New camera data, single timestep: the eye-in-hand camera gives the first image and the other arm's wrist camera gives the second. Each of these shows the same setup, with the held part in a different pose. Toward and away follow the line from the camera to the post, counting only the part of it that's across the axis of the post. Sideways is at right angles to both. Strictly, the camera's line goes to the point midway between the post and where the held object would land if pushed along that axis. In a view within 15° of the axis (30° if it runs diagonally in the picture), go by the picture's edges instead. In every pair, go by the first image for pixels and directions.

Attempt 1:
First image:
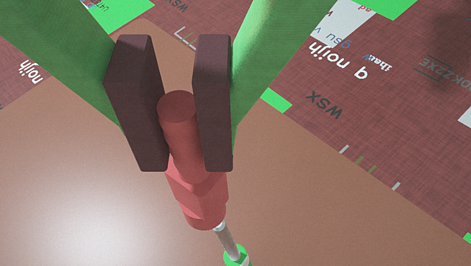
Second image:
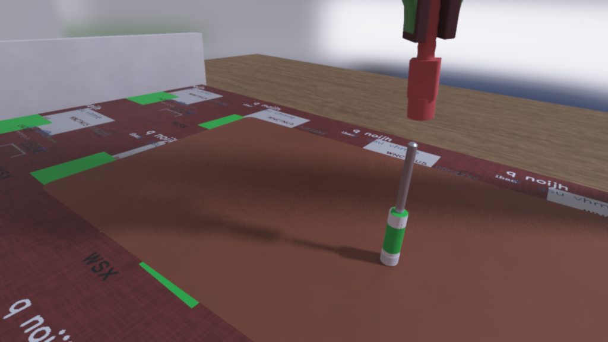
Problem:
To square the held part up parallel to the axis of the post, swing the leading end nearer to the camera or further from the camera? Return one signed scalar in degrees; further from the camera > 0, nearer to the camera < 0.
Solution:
-4
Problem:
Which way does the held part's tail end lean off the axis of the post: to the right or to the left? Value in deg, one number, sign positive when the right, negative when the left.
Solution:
5
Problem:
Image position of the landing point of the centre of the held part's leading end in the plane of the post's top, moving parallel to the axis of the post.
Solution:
(213, 225)
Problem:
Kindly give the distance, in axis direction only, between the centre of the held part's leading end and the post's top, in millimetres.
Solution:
16.7 mm

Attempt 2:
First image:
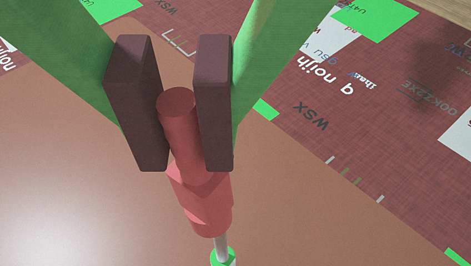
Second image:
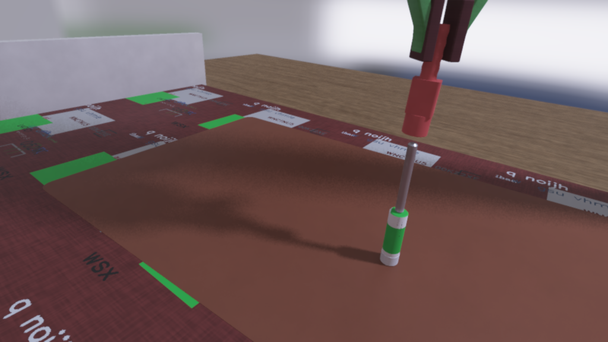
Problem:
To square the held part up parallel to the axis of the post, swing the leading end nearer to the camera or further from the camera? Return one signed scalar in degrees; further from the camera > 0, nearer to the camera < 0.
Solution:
0
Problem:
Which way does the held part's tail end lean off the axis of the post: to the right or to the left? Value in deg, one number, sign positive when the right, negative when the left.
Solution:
-3
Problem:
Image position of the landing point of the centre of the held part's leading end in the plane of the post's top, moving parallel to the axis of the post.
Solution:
(212, 223)
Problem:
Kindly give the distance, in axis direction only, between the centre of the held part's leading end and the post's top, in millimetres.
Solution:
5.0 mm

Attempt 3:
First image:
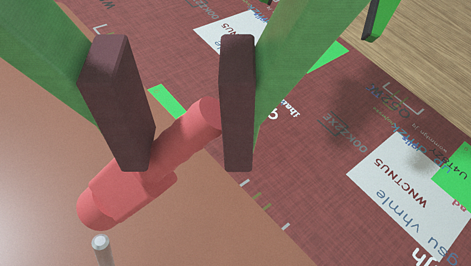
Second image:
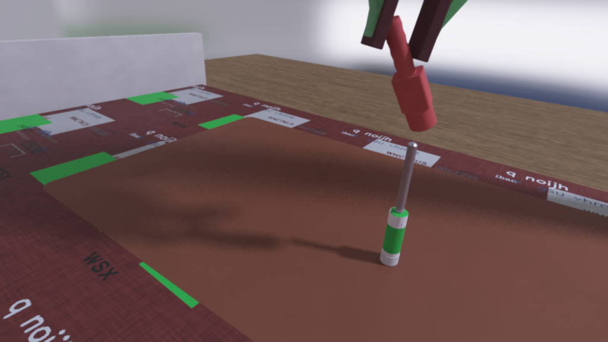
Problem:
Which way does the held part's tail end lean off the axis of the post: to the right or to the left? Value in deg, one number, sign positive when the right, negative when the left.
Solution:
27
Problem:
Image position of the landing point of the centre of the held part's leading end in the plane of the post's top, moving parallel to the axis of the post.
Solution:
(103, 225)
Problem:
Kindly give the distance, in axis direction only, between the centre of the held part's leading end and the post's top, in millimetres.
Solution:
14.2 mm
